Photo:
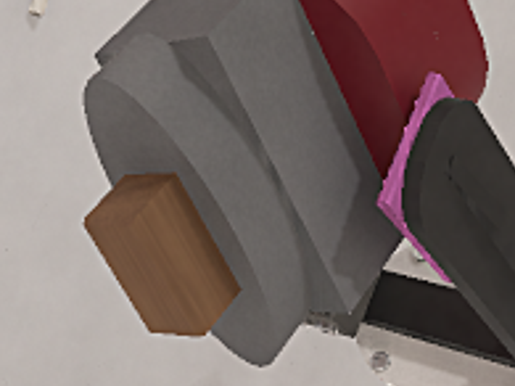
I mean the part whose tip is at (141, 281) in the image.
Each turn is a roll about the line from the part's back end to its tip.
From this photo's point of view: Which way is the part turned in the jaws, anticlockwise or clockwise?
Anticlockwise

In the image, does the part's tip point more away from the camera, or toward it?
Toward

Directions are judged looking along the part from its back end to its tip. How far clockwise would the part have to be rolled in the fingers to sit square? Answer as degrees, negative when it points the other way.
-16.4

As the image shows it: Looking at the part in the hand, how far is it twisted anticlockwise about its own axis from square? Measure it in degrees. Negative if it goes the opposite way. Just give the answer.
16.4

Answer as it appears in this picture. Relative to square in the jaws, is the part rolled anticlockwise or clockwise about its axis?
Anticlockwise
